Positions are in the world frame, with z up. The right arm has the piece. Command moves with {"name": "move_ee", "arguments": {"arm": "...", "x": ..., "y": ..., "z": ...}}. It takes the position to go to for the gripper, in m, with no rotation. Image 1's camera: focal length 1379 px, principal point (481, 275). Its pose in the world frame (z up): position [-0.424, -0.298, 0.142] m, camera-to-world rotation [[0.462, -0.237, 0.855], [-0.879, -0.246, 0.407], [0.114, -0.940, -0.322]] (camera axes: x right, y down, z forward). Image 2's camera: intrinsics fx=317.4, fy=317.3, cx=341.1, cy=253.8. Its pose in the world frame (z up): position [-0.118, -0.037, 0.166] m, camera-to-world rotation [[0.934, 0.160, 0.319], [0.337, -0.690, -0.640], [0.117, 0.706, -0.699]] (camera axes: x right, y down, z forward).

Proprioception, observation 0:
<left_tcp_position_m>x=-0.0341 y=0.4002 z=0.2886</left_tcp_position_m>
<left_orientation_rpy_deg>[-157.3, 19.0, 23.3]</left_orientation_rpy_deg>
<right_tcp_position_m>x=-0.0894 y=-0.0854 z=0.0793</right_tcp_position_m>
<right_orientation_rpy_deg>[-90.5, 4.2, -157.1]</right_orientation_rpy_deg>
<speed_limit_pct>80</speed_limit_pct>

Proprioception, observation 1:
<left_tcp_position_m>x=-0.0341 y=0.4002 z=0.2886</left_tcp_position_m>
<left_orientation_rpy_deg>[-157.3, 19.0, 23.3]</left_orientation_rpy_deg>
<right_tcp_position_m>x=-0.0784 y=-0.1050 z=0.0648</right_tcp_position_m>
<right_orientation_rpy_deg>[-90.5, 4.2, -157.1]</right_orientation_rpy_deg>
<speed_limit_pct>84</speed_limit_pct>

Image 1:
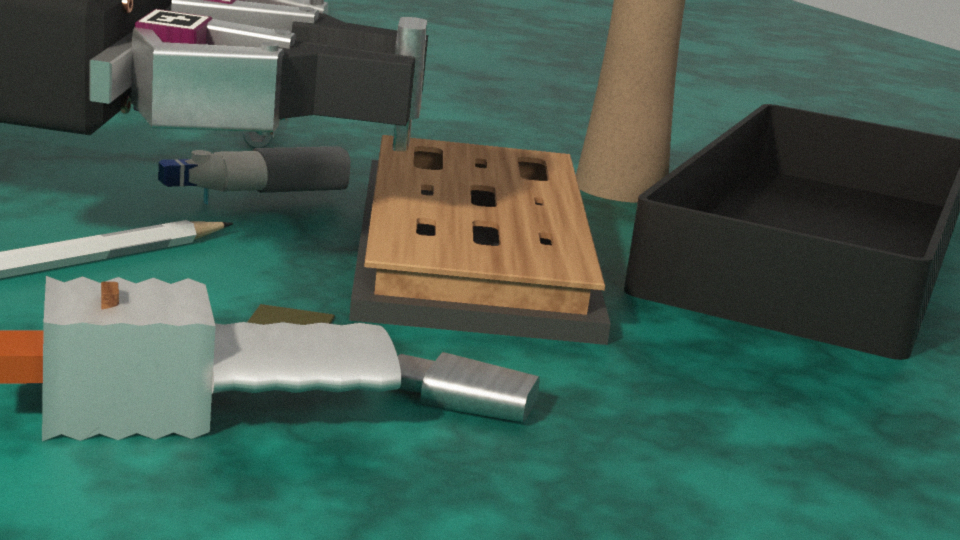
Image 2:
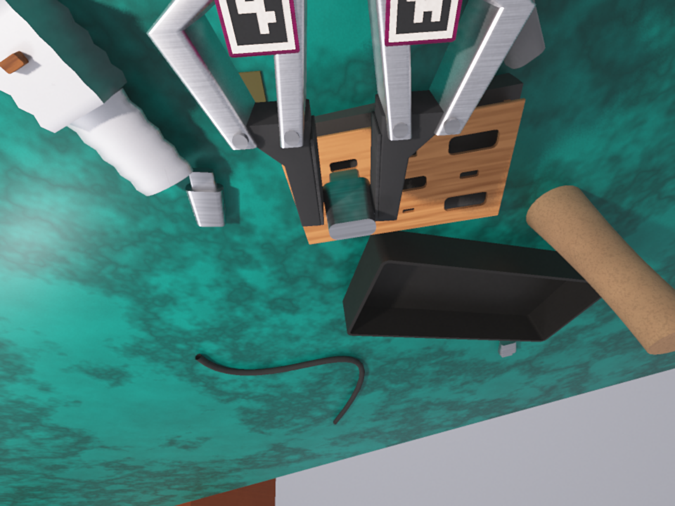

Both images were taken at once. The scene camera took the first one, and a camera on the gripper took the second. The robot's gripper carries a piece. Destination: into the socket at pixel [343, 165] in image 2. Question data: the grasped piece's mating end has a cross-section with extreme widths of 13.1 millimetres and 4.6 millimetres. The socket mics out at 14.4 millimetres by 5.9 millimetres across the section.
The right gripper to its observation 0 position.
{"name": "move_ee", "arguments": {"arm": "right", "x": -0.0894, "y": -0.0854, "z": 0.0793}}
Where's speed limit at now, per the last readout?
84%
